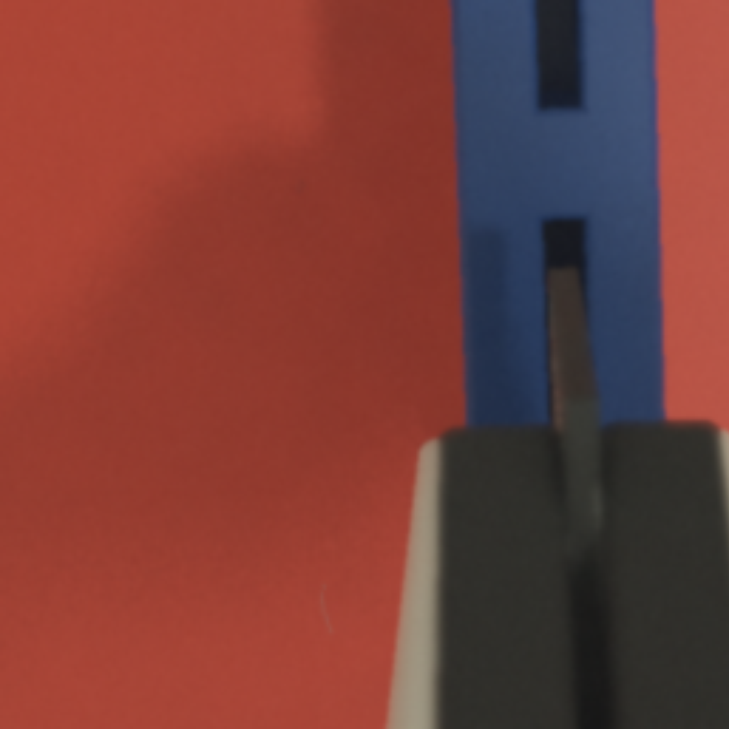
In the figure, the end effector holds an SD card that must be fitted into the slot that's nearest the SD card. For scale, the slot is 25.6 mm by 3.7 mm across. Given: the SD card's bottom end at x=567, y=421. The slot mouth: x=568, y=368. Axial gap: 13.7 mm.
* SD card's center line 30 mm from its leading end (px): x=585, y=588
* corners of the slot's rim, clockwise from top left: x=541, y=220, x=585, y=219, x=594, y=513, x=551, y=514
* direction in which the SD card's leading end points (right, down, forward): [0.00, -0.09, 1.00]
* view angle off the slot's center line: 16.8°
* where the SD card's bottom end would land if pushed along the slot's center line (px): x=561, y=369

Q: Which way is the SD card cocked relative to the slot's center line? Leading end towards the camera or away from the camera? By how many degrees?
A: 0.0°

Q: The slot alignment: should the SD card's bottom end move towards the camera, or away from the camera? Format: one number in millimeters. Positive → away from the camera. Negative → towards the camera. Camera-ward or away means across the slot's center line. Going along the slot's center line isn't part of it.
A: -0.1

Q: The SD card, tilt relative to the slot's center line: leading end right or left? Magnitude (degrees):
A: left, 0.1°
